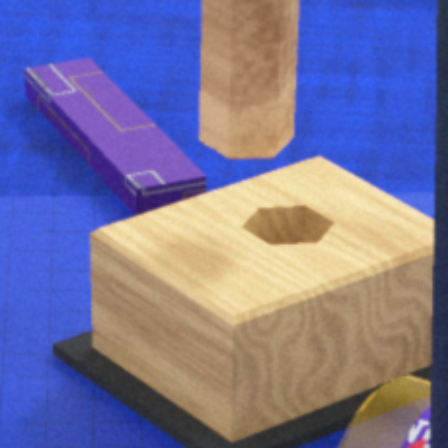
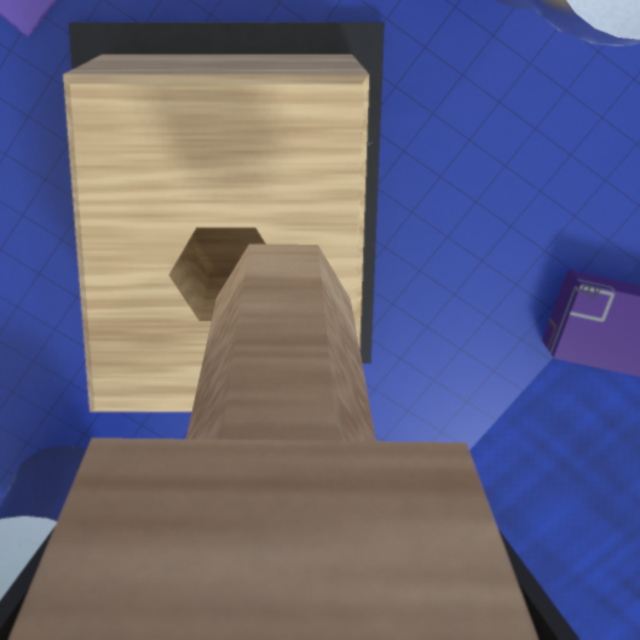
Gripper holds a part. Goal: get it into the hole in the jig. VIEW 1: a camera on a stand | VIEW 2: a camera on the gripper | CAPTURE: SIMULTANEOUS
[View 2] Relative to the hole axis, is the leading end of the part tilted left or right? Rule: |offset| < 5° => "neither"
neither
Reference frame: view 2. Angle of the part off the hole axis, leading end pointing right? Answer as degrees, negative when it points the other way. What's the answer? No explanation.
1
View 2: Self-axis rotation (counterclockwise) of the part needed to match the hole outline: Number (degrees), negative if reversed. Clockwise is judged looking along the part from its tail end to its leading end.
0
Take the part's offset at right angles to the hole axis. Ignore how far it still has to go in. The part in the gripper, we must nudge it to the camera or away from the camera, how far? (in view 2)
Away from the camera, 5.5 mm.
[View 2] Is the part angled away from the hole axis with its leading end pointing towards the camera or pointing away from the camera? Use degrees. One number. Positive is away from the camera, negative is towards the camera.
-1
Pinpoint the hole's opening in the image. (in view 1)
[288, 225]
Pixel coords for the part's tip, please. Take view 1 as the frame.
[246, 142]
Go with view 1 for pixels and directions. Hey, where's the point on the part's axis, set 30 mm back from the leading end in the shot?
[249, 29]
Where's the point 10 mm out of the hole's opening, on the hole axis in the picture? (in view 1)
[288, 189]
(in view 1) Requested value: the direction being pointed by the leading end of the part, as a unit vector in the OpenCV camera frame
[-0.04, 0.83, 0.56]
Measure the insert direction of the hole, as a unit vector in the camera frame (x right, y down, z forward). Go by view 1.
[-0.02, 0.83, 0.55]
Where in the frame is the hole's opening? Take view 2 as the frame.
[226, 275]
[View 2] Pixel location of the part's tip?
[283, 296]
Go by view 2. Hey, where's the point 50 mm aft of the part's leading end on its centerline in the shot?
[279, 495]
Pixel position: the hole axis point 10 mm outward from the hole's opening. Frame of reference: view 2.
[223, 296]
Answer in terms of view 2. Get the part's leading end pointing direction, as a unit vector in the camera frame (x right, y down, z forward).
[0.02, -0.28, 0.96]
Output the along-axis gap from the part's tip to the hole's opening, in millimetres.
19.8 mm
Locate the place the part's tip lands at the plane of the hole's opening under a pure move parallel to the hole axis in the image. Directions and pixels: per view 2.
[282, 253]
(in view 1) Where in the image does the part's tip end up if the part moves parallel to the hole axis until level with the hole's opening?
[245, 213]
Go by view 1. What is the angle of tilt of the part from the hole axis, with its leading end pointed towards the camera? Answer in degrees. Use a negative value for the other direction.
0
